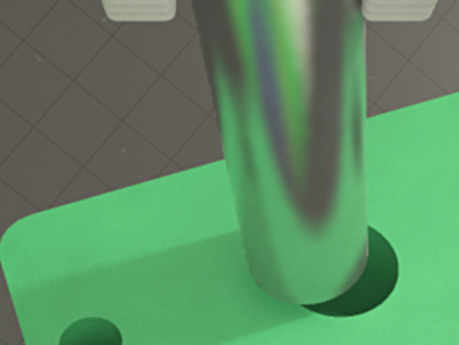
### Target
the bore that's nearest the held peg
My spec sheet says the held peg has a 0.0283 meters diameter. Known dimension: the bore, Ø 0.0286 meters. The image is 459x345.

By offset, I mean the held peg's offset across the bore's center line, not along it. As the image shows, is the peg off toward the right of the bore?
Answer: No
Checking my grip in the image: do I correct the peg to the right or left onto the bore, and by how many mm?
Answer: Right, 8 mm
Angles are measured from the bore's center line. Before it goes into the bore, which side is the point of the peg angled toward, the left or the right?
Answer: It's angled toward the right.
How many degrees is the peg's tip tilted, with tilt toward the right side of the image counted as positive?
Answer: 6.7°
